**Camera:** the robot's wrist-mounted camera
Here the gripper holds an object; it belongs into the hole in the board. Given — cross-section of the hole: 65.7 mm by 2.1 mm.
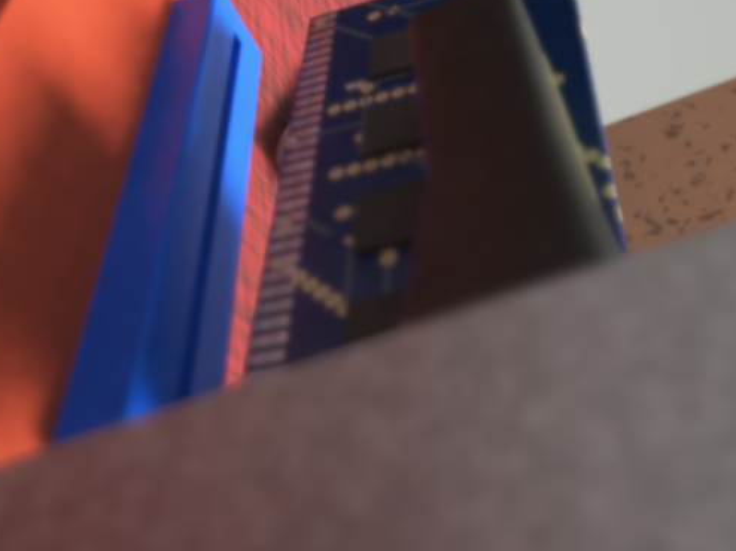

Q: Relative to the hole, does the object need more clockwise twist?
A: Yes.
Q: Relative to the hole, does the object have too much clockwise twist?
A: No.
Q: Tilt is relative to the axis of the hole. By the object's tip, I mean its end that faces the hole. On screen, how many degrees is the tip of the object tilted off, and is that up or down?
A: 7°, up
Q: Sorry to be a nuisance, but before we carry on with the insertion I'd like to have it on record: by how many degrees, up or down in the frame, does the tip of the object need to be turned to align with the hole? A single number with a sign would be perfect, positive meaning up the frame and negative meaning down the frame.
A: -7°
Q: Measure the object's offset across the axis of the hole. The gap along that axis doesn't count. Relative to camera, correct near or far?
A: Near
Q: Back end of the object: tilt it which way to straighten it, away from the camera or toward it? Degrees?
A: Away from the camera, 3°
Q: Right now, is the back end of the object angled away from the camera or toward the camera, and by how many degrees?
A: Toward the camera, 3 degrees
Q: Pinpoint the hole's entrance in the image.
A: (216, 181)
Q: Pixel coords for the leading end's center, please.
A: (281, 185)
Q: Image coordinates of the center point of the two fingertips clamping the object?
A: (502, 97)
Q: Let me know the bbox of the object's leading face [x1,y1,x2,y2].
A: [231, 23, 312, 437]
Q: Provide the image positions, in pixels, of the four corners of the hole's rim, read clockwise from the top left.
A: (234, 33), (241, 45), (187, 421), (174, 406)
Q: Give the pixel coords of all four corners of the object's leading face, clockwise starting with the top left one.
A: (308, 23), (312, 32), (239, 437), (231, 426)
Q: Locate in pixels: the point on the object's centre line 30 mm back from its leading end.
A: (556, 117)
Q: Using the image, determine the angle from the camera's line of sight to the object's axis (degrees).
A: 69°
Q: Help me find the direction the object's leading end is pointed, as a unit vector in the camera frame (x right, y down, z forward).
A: [-0.91, 0.24, 0.34]
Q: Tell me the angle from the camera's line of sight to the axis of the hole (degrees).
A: 69°
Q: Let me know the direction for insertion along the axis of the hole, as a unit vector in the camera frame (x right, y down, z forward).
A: [-0.89, 0.36, 0.28]
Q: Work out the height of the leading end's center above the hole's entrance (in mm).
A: 6.6 mm
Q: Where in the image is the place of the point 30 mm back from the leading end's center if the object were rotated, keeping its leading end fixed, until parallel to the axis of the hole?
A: (545, 82)
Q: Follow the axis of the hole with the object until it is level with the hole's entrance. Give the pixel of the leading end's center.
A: (228, 205)
